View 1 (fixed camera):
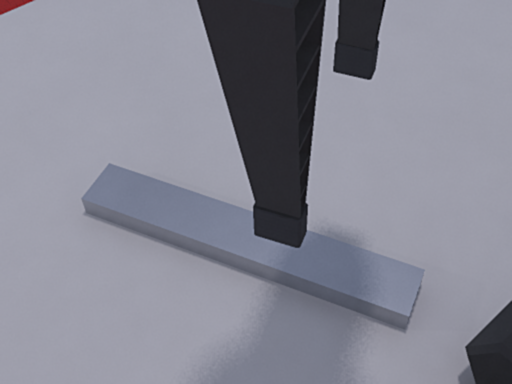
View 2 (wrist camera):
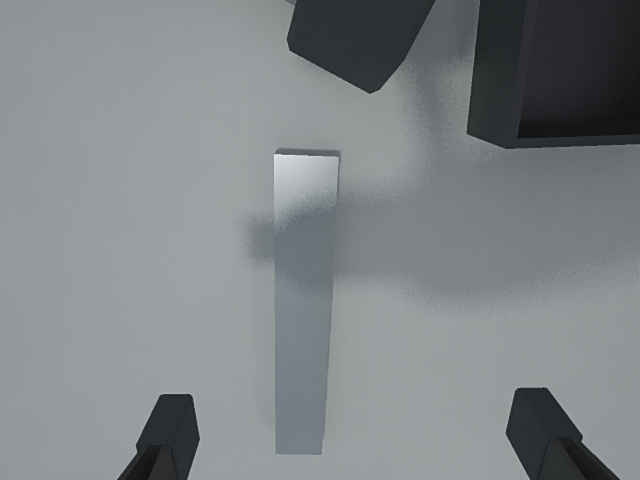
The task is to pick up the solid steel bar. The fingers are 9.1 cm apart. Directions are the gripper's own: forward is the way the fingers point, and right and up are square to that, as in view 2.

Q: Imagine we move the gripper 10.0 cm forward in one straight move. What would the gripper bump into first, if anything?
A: Nothing

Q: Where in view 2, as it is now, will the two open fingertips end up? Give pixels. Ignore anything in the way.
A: (249, 265) and (422, 262)

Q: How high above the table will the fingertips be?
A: 2.3 cm
